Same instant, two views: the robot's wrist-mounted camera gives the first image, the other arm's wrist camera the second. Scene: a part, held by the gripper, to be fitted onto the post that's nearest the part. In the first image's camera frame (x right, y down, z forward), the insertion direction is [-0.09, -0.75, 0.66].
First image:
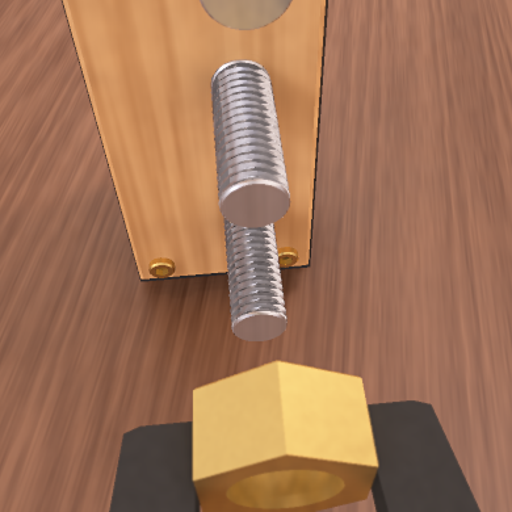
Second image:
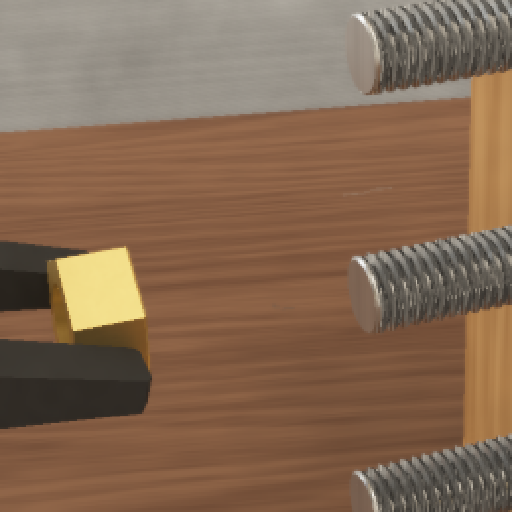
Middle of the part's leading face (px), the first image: (277, 401)
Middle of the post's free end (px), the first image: (255, 206)
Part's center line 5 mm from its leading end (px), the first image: (281, 452)
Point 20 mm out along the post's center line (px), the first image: (270, 339)
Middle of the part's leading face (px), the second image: (132, 315)
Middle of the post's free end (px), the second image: (361, 295)
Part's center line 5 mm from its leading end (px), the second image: (91, 323)
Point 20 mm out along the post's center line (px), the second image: (207, 327)
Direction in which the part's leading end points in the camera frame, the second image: [0.97, -0.14, 0.21]
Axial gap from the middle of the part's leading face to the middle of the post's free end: 29.0 mm
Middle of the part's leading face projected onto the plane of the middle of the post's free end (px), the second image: (360, 269)
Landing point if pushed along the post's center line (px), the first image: (252, 189)

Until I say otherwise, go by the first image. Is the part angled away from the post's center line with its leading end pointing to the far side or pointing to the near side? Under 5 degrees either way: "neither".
neither

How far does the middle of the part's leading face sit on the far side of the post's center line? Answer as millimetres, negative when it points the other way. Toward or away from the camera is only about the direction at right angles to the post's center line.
-3.6

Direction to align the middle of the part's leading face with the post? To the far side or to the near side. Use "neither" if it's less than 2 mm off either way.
Far side

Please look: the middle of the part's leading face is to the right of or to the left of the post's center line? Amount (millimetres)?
0.1 mm left
